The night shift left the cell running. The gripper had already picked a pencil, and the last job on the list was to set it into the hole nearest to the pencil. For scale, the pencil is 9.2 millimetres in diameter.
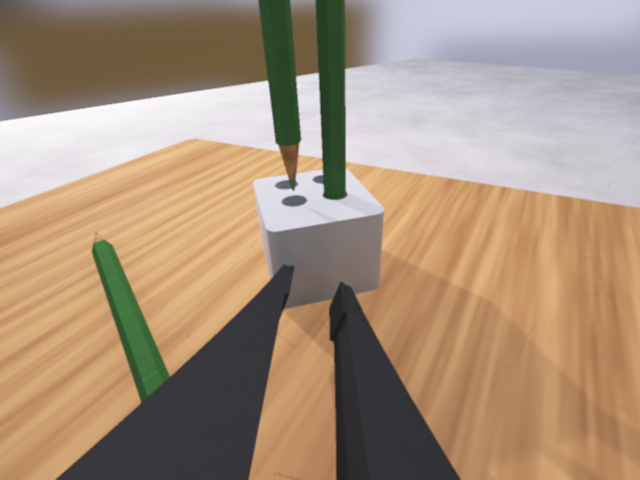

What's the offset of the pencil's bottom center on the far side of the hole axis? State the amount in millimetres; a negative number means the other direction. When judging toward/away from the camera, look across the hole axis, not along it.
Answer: -0.1

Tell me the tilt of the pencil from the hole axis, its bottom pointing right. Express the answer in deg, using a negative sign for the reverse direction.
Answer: 1

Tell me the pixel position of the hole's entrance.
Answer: (294,200)

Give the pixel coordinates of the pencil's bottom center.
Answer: (293,190)

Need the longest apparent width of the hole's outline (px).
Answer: 26

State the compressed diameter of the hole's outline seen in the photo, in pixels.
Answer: 11

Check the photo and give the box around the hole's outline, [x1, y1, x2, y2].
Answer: [281, 195, 307, 206]

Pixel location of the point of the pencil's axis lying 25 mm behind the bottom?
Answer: (286,122)

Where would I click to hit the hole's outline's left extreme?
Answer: (281,201)

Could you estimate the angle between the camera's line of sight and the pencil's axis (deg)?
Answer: 65

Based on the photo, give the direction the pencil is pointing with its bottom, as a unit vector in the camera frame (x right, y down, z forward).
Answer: [0.05, 0.84, 0.54]

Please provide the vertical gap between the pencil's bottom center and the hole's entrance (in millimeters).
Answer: 4.3

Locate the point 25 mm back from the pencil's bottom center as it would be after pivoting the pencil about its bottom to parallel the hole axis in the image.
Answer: (287,122)

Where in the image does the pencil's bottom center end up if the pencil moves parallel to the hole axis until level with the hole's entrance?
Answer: (294,200)

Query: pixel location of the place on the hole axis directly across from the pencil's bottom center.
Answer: (293,190)
